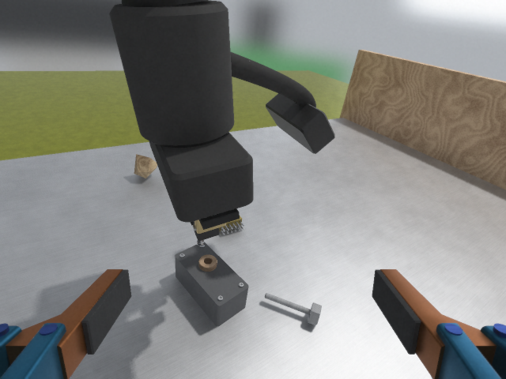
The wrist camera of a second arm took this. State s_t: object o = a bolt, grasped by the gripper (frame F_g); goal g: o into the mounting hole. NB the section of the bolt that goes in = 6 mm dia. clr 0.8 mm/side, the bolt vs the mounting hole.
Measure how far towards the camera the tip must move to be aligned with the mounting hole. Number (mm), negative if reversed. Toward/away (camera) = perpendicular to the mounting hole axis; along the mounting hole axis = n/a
-3.8
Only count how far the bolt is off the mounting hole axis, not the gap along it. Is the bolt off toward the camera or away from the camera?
toward the camera
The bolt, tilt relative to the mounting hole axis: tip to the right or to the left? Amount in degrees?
Hard to tell from this view: probably between 47 degrees left and 3 degrees right. I'd look again from closer, or from another side.
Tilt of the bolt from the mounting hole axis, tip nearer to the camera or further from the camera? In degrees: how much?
Can't tell exactly from this view: somewhere between 36 degrees nearer and 14 degrees further. A closer look or another angle would help.
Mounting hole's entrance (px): (208, 260)
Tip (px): (200, 243)
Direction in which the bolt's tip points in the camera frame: [-0.20, 0.81, 0.55]
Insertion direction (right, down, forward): [-0.12, 0.84, 0.53]
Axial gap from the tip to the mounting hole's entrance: 24.7 mm
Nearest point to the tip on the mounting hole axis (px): (209, 240)
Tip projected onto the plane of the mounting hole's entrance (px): (199, 263)
